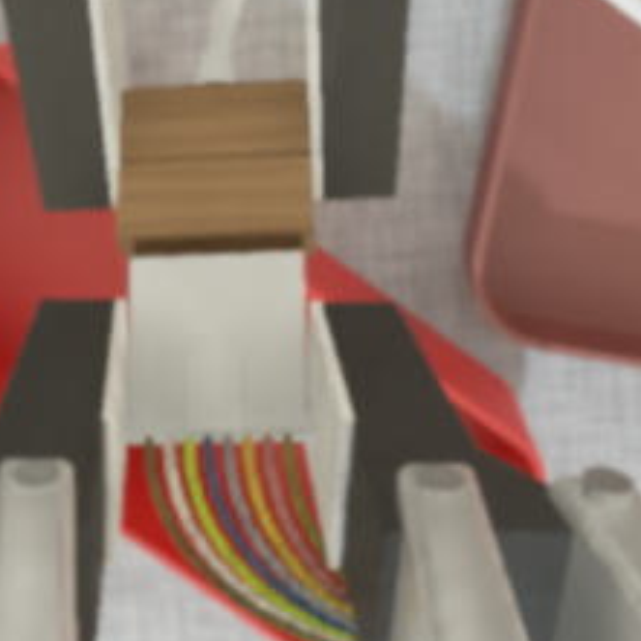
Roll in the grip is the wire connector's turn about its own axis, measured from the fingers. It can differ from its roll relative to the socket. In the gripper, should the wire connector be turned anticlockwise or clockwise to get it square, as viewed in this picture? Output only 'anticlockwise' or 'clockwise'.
clockwise

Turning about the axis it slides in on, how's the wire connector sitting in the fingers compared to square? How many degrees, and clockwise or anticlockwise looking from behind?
7 degrees anticlockwise

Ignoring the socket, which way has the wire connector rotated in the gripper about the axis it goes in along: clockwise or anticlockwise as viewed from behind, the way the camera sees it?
anticlockwise
